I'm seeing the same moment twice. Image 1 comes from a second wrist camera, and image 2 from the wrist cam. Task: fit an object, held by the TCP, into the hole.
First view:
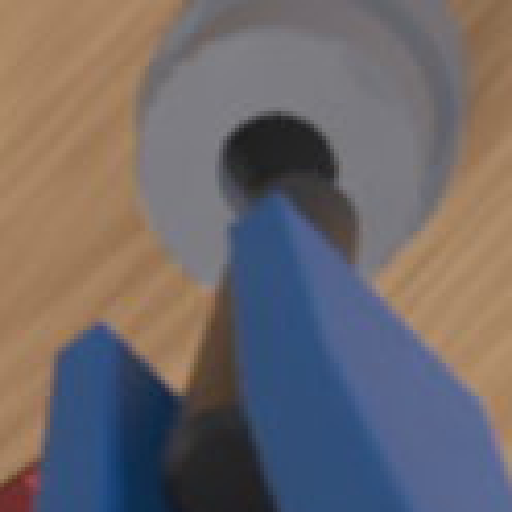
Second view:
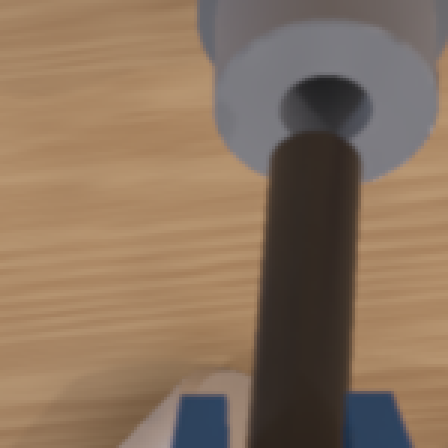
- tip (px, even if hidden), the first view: (300, 229)
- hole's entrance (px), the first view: (277, 172)
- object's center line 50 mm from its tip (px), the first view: (250, 431)
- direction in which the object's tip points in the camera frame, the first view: [0.13, -0.34, 0.93]
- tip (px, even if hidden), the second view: (316, 157)
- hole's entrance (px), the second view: (325, 110)
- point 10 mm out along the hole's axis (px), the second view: (326, 181)
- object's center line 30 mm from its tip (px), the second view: (300, 394)
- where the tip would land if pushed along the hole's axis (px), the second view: (315, 86)
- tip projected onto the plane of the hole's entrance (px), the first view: (313, 194)
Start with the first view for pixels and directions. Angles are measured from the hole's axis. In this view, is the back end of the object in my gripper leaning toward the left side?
No
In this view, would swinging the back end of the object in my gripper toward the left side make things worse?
No
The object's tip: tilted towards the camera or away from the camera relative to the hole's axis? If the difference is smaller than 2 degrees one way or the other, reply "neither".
away
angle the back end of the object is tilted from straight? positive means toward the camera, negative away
+2°
